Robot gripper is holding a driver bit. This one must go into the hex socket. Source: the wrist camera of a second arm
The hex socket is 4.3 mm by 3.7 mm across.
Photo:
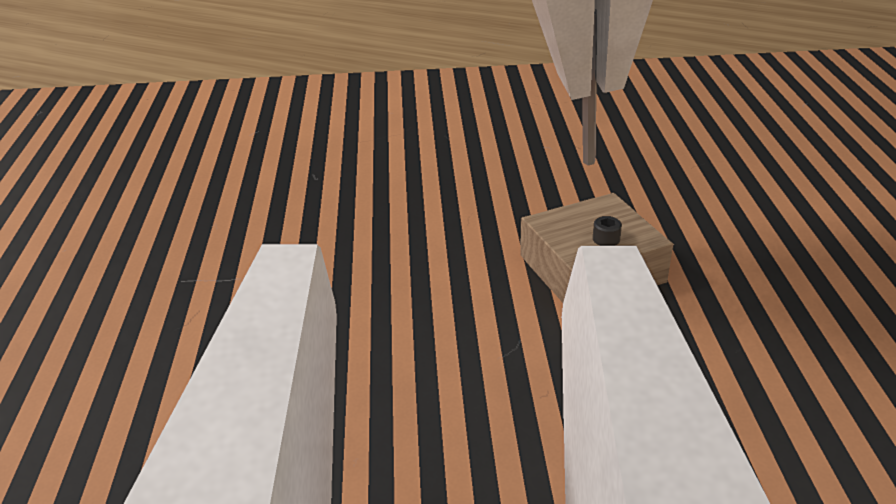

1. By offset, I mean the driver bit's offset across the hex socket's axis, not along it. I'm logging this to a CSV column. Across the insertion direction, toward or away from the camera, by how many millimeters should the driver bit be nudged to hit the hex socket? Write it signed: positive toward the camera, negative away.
11
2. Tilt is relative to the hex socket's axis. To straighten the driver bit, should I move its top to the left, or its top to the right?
Top to the right
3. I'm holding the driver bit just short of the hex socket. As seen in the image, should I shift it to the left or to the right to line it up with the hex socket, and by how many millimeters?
To the right, 6 mm
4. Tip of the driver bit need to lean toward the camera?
Yes
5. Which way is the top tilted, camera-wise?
Toward the camera.
